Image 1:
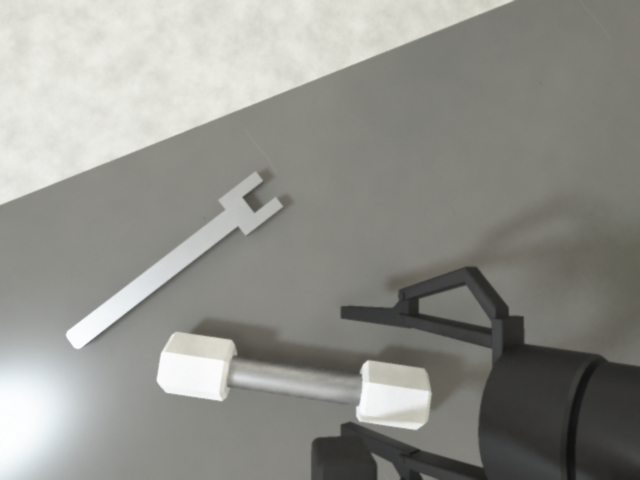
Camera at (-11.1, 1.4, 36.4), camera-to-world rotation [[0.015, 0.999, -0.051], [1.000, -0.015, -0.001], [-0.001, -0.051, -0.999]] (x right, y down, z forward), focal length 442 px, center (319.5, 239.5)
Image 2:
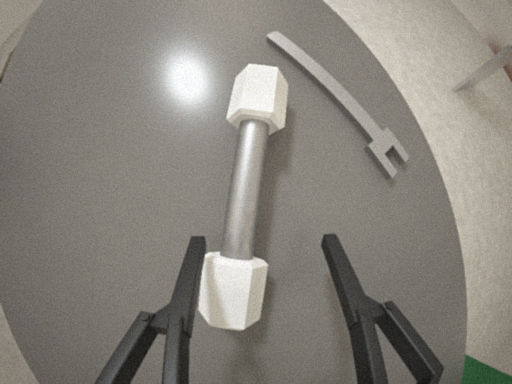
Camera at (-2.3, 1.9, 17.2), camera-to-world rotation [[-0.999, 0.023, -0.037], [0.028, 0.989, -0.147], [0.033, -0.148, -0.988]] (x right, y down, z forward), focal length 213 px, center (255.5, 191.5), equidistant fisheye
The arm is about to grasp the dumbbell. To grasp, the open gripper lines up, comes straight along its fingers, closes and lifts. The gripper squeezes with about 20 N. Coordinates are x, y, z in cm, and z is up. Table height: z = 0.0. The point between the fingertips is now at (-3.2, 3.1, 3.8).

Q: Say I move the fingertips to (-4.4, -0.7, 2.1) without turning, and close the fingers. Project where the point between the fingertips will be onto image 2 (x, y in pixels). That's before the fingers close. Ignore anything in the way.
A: (277, 186)

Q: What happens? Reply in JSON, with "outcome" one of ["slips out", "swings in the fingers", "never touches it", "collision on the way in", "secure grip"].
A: {"outcome": "secure grip"}
